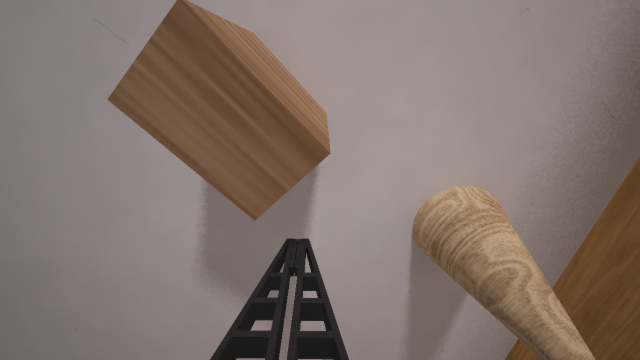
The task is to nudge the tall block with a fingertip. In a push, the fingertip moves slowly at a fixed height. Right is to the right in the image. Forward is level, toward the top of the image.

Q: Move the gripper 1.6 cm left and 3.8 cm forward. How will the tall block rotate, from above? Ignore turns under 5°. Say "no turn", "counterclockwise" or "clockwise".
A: clockwise

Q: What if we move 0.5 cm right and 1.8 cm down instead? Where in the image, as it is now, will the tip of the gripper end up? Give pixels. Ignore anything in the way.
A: (310, 221)

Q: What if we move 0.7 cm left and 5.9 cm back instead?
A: (287, 333)

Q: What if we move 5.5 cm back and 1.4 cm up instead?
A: (299, 356)

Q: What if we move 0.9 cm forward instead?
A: (297, 226)

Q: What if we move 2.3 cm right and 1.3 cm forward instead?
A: (352, 217)

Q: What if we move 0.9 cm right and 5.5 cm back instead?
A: (318, 329)

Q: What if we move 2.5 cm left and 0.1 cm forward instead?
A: (240, 240)
